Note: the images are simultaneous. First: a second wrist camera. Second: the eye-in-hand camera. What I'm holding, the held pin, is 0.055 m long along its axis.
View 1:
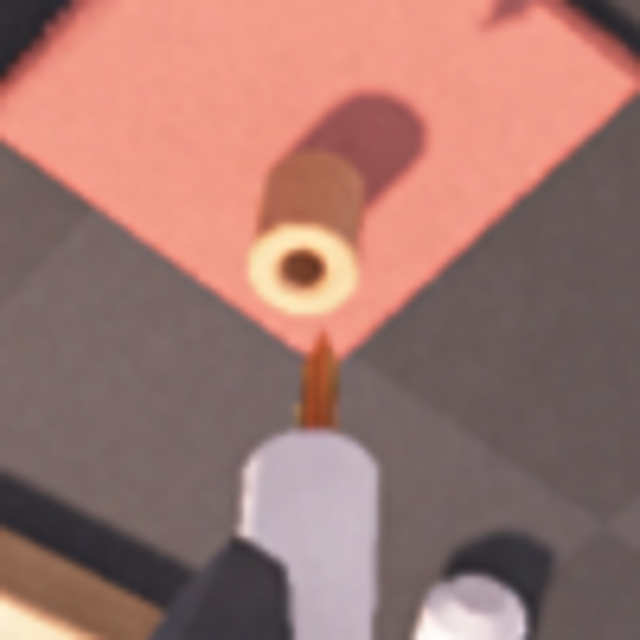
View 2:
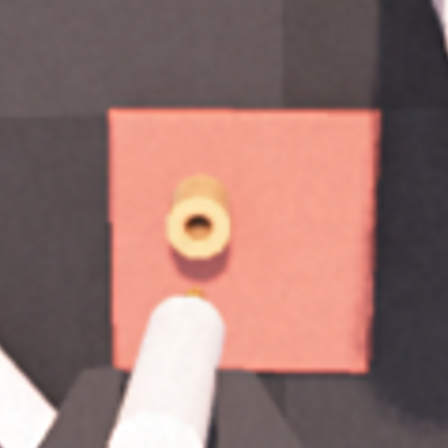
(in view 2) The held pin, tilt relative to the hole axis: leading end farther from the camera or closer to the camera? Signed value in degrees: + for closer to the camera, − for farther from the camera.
-1.5
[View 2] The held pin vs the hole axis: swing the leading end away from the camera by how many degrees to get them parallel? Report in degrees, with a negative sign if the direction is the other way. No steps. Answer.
-1.5
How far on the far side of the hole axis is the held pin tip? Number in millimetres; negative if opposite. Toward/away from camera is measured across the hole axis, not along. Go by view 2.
4.1
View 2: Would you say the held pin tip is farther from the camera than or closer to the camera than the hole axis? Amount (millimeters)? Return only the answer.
Farther, 4.1 mm
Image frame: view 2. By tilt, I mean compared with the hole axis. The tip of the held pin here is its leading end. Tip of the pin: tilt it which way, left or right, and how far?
3.1° to the left
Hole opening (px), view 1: (303, 271)
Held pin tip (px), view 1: (323, 332)
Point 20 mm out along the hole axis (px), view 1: (284, 422)
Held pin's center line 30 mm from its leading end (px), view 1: (303, 610)
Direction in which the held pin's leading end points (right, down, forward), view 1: [0.03, -0.66, 0.75]
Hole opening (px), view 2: (198, 229)
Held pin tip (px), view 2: (197, 288)
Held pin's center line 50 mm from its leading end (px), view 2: (158, 445)
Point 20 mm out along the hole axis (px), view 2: (193, 279)
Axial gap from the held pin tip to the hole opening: 12.7 mm
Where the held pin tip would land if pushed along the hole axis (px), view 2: (199, 256)
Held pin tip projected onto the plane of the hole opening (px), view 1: (334, 240)
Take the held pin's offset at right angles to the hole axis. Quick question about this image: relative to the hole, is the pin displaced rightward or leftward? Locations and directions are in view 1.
It's displaced rightward.
